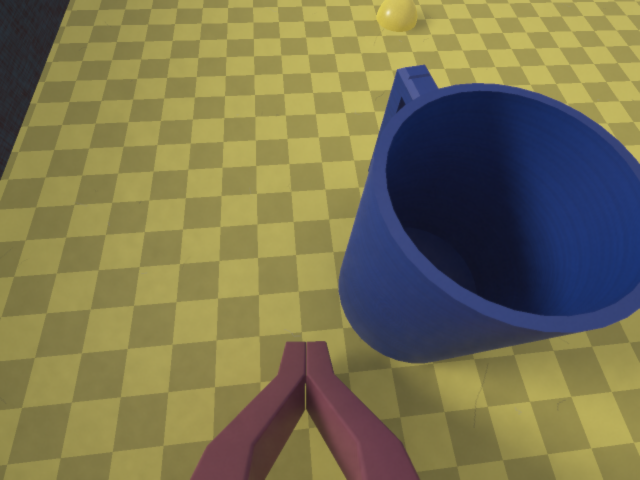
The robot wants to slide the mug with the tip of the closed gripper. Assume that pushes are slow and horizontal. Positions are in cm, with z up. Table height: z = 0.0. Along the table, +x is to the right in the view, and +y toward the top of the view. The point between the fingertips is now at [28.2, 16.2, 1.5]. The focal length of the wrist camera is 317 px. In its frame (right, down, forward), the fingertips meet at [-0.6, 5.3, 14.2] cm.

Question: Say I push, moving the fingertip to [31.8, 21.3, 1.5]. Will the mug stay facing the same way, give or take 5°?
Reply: No

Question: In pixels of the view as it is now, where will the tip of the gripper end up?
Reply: [377, 255]

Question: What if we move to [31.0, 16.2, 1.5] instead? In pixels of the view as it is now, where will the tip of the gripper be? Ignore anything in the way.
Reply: [368, 359]

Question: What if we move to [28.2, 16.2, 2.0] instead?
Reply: [306, 357]

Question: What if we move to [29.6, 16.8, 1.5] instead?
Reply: [337, 345]
